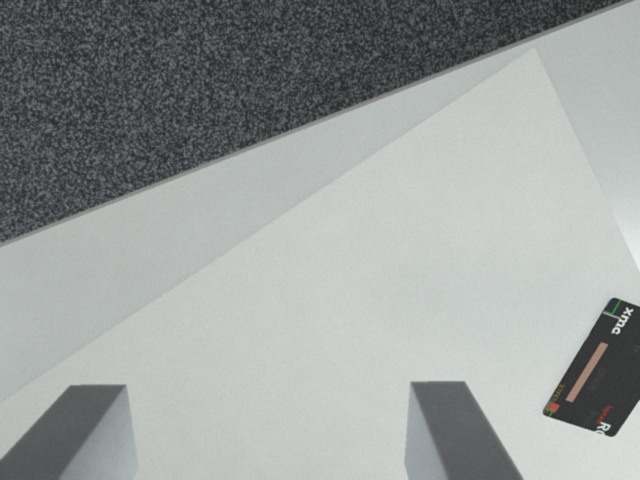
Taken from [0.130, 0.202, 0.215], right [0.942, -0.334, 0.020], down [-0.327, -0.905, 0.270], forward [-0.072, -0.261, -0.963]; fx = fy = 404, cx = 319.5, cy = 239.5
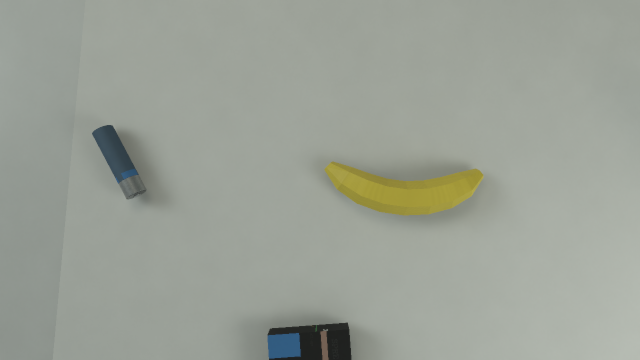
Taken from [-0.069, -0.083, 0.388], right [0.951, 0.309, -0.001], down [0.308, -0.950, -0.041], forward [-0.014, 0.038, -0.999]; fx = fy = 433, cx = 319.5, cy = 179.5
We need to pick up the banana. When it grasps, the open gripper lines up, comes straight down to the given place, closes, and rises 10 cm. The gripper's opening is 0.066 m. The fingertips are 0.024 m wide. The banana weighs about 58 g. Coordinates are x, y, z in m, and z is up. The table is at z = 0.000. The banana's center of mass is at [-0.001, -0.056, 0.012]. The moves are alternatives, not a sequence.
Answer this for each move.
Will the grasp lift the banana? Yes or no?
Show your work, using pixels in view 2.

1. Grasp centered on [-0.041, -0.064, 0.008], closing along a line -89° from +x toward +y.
Open fingertips: [346, 222] and [367, 150]
Their height above the table: 0.008 m
Way in: clear.
The fingers overlap it by 0.017 m from their tips.
Width at the pads: 0.029 m
Once gripped, the pads press on it head-on.
Weight: about 58 g
Center of mass: [404, 191], 0.040 m horizontally from the middle of where it's gripped
The pads can hold that.
Answer: Yes

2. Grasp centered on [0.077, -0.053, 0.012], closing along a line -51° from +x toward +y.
Open fingertips: [477, 180] and [505, 252]
Their height above the table: 0.012 m
Way in: a finger hits the banana at [468, 183].
Answer: No
